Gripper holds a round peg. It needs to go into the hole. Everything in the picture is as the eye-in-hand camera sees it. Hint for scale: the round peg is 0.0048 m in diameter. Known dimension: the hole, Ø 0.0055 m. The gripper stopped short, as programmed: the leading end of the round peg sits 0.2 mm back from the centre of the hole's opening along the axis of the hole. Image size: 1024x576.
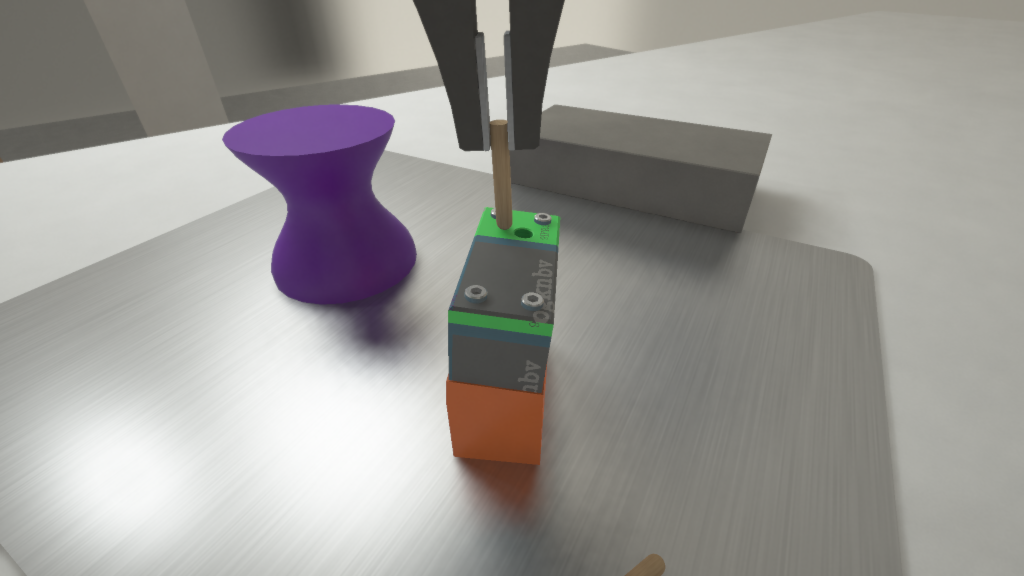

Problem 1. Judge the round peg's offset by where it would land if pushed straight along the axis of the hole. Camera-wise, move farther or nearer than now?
Nearer
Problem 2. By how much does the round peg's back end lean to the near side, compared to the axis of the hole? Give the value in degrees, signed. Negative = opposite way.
0
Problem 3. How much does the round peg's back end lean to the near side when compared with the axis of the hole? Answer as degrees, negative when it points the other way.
0
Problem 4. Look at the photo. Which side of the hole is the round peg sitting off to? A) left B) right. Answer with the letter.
A
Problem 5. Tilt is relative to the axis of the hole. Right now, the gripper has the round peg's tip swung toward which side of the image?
Right
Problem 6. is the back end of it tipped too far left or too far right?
left
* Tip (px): (504, 228)
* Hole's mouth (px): (523, 232)
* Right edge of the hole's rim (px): (533, 233)
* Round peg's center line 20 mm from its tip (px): (501, 163)
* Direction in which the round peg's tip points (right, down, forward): [0.04, 0.80, 0.59]
